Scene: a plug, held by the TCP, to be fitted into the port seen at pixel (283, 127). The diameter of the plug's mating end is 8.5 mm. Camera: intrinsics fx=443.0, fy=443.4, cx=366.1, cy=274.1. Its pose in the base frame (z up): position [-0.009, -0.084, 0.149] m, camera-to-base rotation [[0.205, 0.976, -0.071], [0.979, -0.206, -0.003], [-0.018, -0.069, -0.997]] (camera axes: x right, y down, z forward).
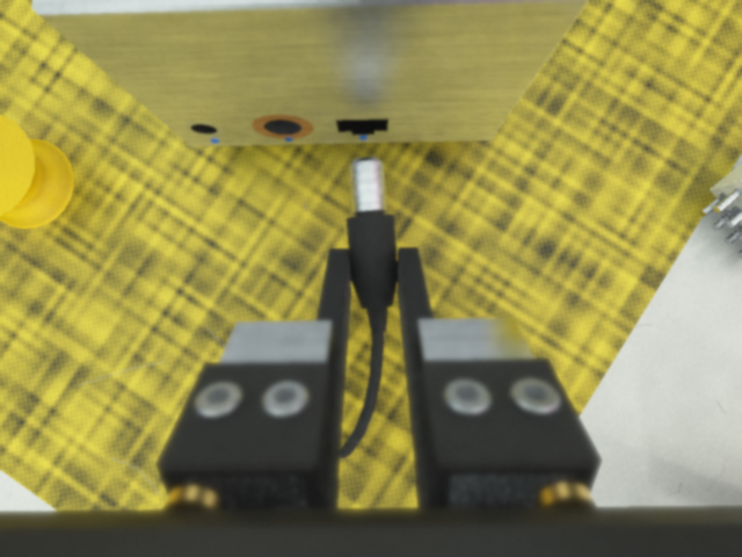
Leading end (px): [365, 160]
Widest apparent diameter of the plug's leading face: 24 px
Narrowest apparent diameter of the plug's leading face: 6 px
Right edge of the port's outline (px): [302, 127]
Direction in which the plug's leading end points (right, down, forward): [-0.08, -1.00, -0.01]
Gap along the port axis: 7.9 mm
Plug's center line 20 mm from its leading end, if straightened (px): [366, 241]
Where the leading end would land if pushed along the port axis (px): [365, 128]

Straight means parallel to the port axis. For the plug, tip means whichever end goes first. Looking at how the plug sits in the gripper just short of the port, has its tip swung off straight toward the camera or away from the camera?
Its tip has swung 4° toward the camera.

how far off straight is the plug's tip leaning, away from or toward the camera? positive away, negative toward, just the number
-4°

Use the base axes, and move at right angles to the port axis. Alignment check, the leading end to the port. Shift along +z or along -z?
+z

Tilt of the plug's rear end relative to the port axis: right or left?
Right

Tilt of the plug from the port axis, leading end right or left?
Left

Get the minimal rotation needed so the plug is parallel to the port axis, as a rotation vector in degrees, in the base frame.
[-1, -5, -3]

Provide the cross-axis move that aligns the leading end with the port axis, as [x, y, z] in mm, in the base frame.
[-3.8, -19.5, 1.9]

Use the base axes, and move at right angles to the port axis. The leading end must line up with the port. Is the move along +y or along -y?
-y

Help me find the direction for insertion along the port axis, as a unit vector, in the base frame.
[-0.98, 0.19, 0.00]
